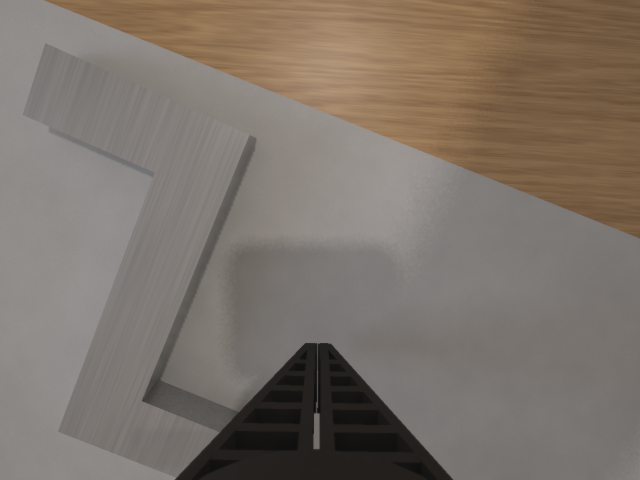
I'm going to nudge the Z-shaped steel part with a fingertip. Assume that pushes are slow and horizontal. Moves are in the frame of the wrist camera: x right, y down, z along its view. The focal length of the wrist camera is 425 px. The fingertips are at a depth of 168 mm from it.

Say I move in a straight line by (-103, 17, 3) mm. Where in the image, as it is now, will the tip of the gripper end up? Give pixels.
(63, 396)

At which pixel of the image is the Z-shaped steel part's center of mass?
(156, 285)

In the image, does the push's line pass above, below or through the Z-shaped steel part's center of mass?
Below it

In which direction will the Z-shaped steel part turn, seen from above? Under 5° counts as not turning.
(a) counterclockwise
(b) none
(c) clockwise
c

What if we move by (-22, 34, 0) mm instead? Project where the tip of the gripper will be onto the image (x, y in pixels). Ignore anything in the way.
(261, 441)

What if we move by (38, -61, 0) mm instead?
(414, 202)

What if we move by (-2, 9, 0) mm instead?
(313, 377)
